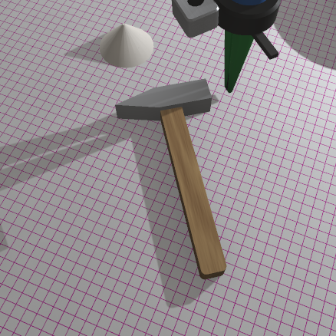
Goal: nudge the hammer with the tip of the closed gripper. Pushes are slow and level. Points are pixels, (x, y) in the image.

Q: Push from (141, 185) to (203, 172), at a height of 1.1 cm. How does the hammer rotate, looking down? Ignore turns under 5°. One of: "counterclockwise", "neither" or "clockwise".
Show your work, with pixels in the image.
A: In the image, it goes mostly right.
The center of mass is at (173, 109).
The push's line passes below the center of mass.
Pushing right, below the center of mass, turns it counterclockwise.
Answer: counterclockwise
